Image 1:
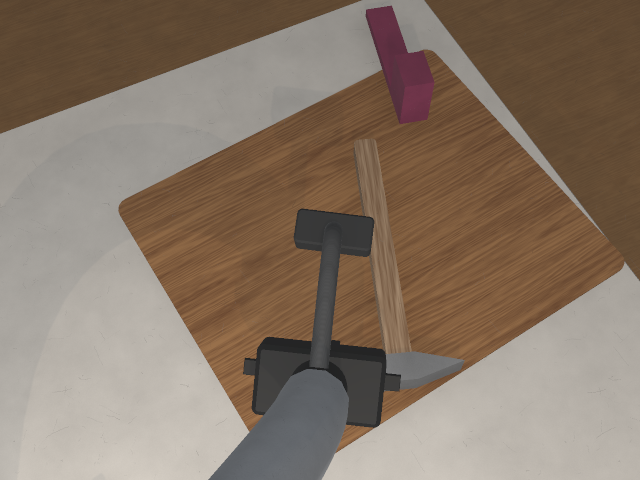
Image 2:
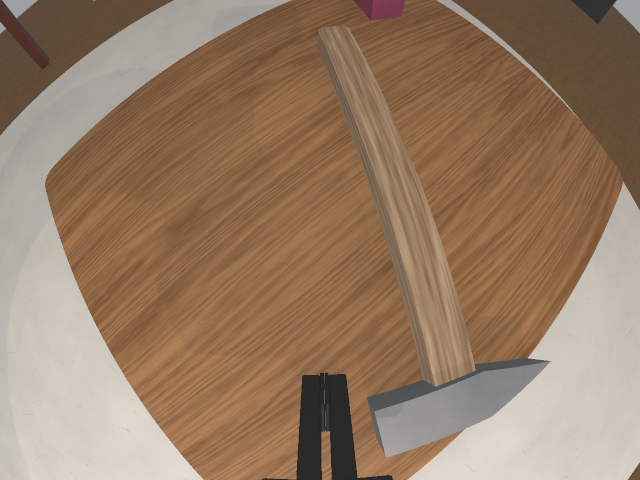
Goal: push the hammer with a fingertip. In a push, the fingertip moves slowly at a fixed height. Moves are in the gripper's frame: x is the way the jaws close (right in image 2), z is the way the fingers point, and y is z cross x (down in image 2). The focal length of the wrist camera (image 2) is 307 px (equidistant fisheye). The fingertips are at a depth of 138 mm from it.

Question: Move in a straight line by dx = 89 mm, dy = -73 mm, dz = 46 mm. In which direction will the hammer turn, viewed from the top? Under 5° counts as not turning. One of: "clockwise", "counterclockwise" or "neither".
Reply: clockwise
